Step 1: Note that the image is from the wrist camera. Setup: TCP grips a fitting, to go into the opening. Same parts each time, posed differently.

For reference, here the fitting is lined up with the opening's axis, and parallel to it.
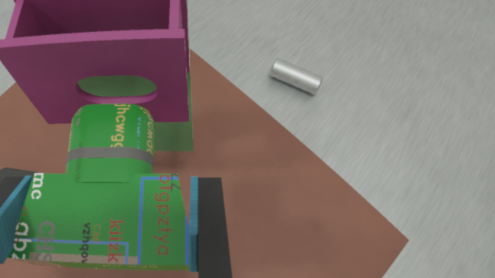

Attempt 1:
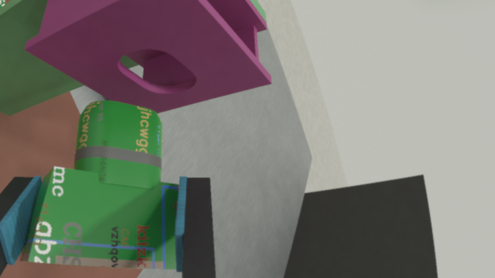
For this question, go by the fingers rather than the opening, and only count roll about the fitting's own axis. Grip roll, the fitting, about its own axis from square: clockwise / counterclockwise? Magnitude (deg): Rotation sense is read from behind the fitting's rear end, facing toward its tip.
Clockwise, 31°
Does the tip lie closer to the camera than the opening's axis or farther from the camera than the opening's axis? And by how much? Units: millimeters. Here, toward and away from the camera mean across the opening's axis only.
Farther, 9.6 mm
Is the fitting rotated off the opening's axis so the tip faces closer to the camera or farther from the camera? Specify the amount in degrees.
Closer, 3°
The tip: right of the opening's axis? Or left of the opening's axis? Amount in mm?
Left, 11.3 mm
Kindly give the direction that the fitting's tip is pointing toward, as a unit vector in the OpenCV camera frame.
[0.00, -0.96, 0.29]

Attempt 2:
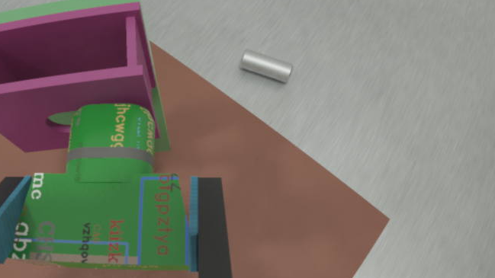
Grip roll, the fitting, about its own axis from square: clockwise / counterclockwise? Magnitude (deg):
0°
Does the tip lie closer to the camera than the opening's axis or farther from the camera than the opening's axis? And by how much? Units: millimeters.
Closer, 8.9 mm
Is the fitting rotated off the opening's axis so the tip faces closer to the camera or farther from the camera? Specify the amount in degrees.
Farther, 2°
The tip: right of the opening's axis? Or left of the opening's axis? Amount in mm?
Right, 10.6 mm
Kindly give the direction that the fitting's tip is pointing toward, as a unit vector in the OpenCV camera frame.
[-0.01, -0.94, 0.35]

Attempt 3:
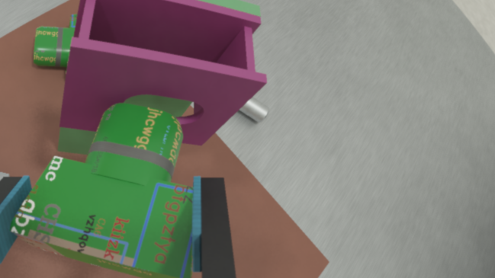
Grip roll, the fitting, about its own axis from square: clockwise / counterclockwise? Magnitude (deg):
Clockwise, 1°
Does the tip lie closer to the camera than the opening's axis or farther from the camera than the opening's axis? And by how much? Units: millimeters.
Closer, 1.6 mm
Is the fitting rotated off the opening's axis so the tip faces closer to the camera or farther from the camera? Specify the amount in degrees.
Farther, 4°
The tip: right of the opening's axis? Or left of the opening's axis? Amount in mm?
Left, 6.2 mm
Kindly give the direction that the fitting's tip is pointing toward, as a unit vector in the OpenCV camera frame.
[0.22, -0.88, 0.43]

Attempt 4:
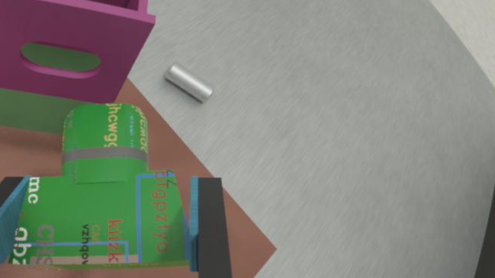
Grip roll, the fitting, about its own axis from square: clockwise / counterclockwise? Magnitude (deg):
0°
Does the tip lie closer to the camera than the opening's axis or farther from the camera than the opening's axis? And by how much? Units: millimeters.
Farther, 5.6 mm
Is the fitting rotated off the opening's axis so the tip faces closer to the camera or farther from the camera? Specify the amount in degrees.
0°
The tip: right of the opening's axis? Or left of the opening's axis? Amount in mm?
Right, 19.1 mm
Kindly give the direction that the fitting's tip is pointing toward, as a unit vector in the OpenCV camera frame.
[-0.07, -0.94, 0.34]

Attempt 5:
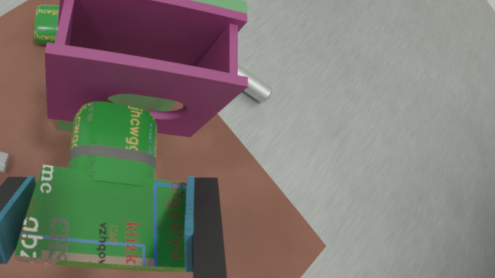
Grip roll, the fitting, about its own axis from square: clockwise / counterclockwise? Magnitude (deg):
Clockwise, 23°
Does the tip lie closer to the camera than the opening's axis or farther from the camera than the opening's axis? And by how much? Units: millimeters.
Closer, 1.7 mm
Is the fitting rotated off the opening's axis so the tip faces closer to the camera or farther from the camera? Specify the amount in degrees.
Farther, 6°
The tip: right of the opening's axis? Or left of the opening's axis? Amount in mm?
Left, 10.5 mm
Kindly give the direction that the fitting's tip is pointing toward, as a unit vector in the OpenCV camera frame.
[-0.01, -0.94, 0.35]

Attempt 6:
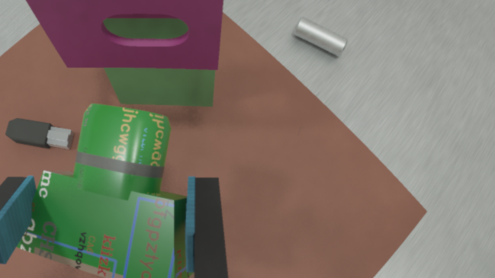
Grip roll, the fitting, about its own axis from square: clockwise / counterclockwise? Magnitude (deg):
Counterclockwise, 14°
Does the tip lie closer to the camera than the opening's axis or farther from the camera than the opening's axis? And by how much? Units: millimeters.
Farther, 6.2 mm
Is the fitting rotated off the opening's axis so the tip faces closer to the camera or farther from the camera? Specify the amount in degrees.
Closer, 16°
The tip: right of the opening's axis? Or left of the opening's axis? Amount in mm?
Left, 2.3 mm
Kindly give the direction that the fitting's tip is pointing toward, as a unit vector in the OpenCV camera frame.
[0.18, -0.98, 0.01]
